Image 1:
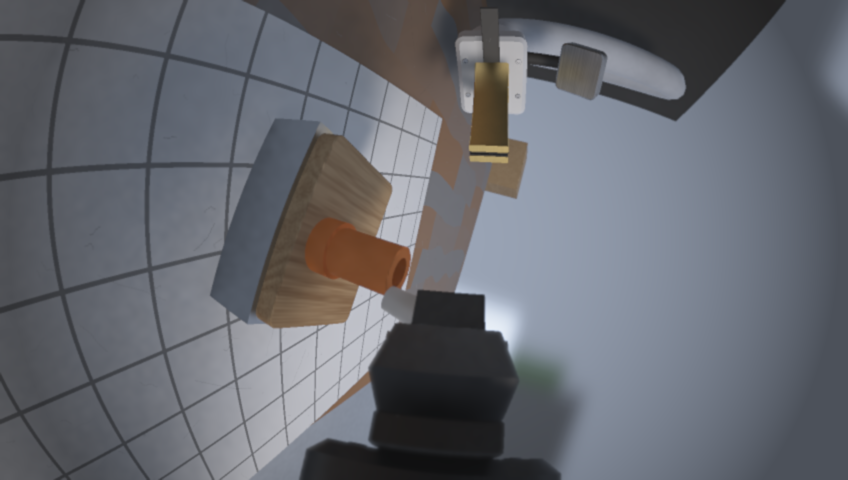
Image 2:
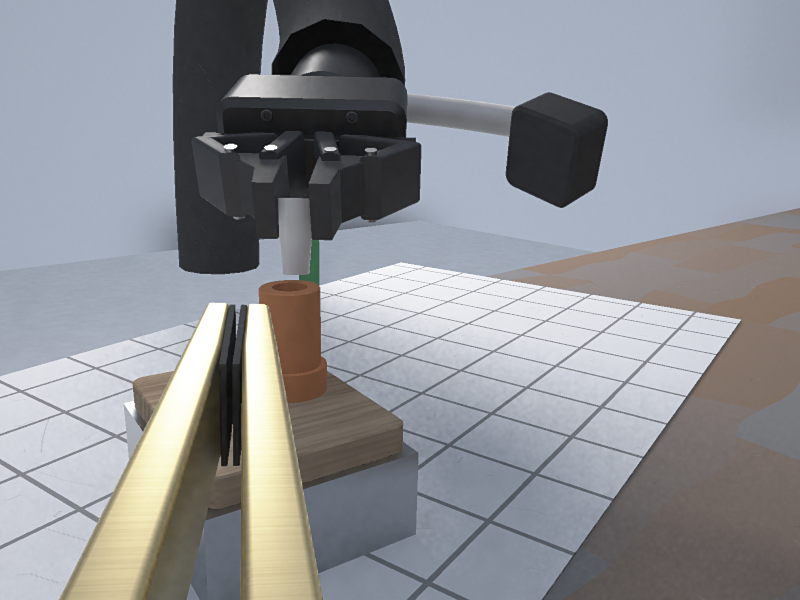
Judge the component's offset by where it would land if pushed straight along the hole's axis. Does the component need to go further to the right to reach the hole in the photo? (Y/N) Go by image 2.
N
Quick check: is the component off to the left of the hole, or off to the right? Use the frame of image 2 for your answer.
It's off to the right.
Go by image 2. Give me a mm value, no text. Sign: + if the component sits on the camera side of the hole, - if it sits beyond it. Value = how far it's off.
-12
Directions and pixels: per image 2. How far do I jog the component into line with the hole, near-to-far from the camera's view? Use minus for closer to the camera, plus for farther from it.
-12 mm
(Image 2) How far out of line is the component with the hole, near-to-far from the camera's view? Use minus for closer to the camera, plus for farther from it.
+12 mm
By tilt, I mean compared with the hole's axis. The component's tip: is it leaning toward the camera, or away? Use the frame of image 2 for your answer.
toward
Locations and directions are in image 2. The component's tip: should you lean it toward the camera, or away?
away
